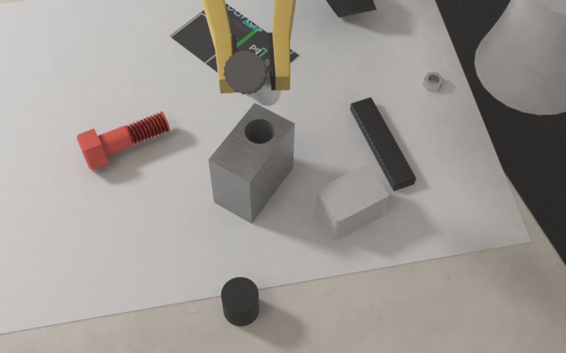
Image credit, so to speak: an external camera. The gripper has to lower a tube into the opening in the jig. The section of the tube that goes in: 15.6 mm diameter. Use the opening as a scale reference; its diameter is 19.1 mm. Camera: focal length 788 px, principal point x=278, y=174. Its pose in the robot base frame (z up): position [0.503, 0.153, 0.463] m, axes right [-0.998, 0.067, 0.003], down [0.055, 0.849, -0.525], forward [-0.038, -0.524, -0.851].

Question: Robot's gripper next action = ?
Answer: Swing the tube's top 6° right and 32° to the far side, pivoting on its tip. Shift the tube 5.3 mm left. Then push it straight in.
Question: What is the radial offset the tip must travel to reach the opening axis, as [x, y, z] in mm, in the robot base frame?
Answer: [5.3, -0.1, 0.0]
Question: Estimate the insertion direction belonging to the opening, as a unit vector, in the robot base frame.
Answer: [0.00, 0.00, -1.00]
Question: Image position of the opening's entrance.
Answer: x=259, y=131
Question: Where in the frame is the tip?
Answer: x=267, y=92
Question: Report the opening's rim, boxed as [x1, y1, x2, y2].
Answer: [244, 119, 274, 143]
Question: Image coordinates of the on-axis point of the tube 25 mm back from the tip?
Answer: x=262, y=88
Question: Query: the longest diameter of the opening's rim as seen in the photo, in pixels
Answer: 30
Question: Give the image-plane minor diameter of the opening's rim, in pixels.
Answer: 25
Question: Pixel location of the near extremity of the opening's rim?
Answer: x=259, y=143
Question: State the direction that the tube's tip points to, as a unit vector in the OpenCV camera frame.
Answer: [0.09, -0.01, 1.00]
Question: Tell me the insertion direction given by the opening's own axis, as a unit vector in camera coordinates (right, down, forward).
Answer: [0.00, 0.53, 0.85]
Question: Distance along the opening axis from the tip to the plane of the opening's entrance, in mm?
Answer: 39.3 mm
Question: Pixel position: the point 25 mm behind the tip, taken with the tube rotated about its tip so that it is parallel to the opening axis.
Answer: x=267, y=65
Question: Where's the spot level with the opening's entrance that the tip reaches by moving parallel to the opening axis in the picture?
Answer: x=268, y=131
